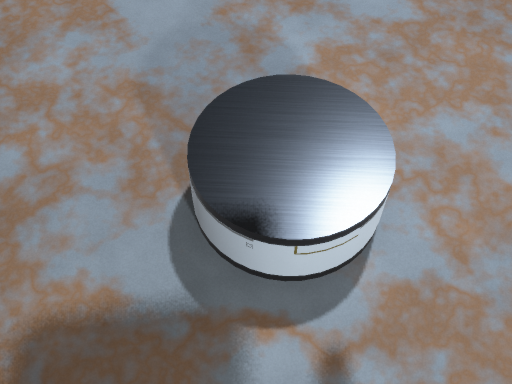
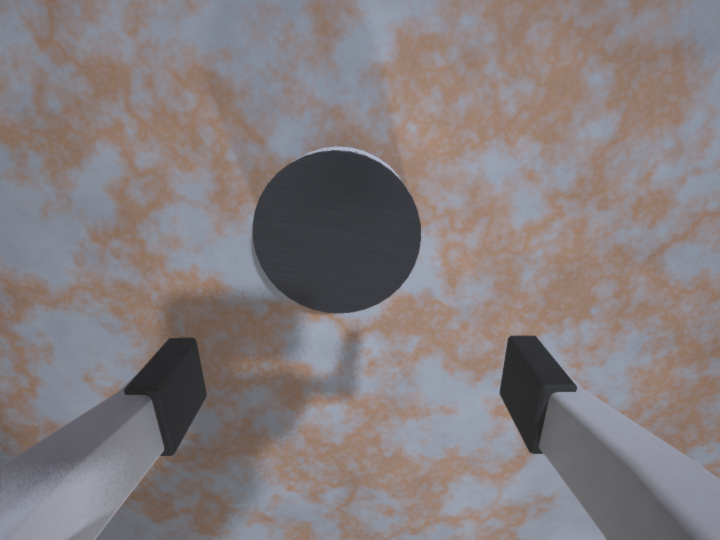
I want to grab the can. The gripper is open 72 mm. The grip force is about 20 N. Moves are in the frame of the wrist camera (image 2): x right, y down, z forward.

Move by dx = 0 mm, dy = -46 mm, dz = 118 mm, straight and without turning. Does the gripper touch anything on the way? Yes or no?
Yes

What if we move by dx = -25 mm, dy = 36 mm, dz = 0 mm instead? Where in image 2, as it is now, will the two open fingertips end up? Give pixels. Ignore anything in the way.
[97, 516] and [396, 515]

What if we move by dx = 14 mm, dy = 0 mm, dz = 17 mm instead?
[276, 352] and [529, 350]

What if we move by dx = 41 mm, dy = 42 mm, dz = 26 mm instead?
[371, 482] and [605, 481]

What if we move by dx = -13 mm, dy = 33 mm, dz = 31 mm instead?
[204, 443] and [426, 442]

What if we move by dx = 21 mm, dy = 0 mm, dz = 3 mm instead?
[291, 364] and [580, 362]

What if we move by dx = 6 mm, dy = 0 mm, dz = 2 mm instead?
[232, 365] and [525, 363]

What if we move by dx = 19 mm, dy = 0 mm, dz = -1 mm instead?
[281, 368] and [584, 366]
